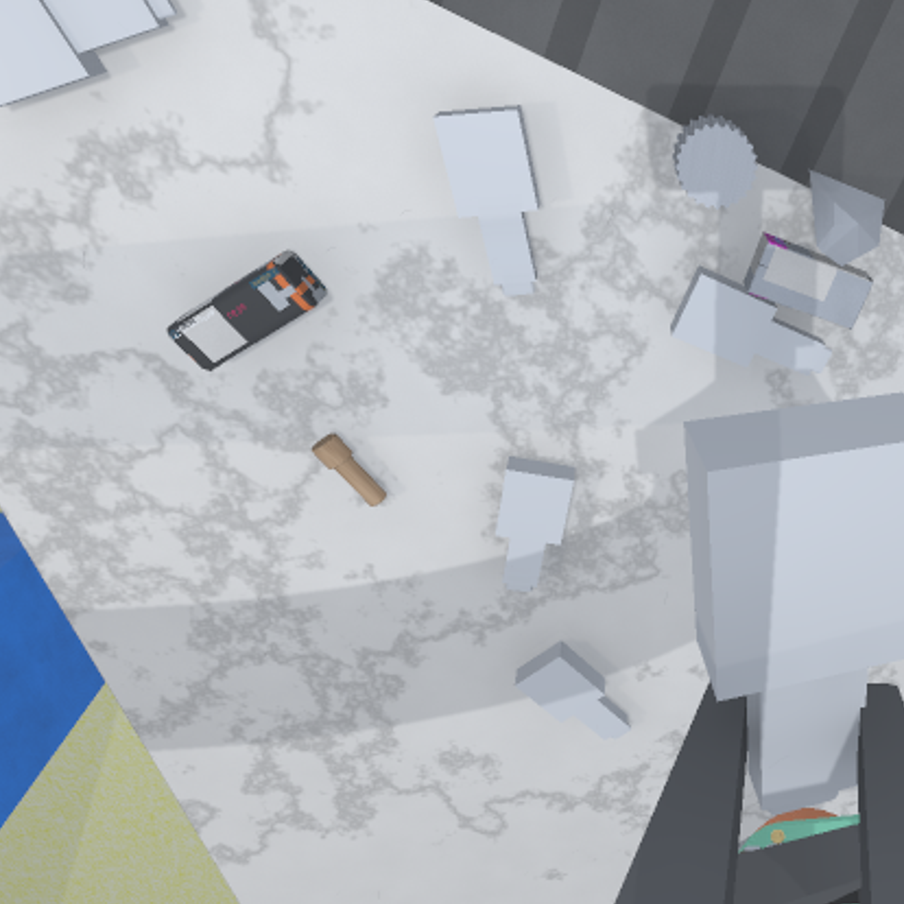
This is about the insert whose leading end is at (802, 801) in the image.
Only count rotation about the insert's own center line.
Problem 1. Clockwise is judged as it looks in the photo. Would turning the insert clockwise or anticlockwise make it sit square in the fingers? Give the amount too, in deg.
20 degrees clockwise

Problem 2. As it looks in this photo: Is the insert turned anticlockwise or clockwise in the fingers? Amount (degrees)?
20 degrees anticlockwise

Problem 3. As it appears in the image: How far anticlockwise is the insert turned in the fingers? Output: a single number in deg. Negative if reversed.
20

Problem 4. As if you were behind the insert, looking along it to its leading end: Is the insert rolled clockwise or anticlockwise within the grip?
Anticlockwise

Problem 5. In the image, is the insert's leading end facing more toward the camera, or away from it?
Away
